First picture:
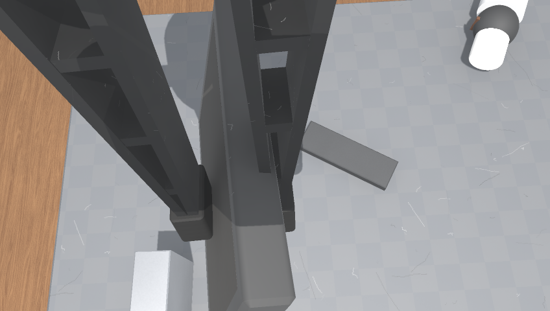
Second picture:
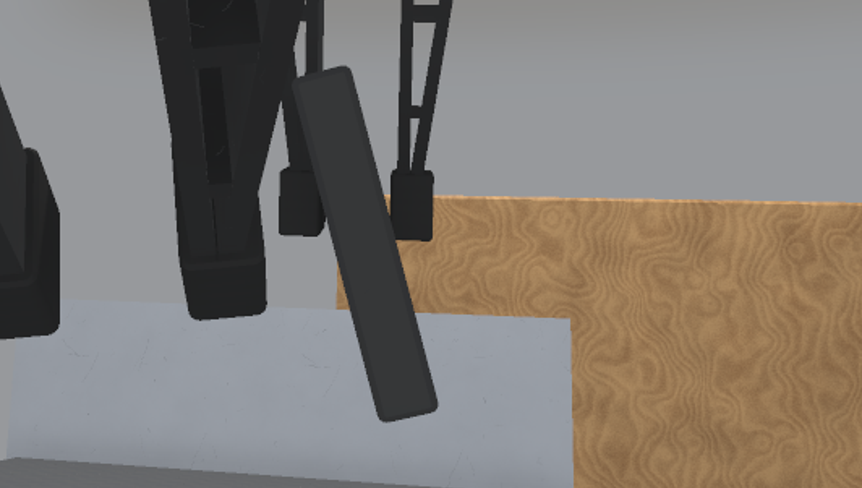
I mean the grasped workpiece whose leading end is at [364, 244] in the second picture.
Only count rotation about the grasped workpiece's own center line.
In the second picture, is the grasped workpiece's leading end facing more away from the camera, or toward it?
Toward

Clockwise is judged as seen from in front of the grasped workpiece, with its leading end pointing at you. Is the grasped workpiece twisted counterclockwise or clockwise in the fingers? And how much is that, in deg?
16° counterclockwise

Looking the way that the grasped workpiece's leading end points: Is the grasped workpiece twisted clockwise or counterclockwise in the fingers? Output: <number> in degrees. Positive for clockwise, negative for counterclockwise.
+16

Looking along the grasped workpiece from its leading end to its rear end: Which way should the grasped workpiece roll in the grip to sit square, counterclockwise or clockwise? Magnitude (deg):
16° clockwise
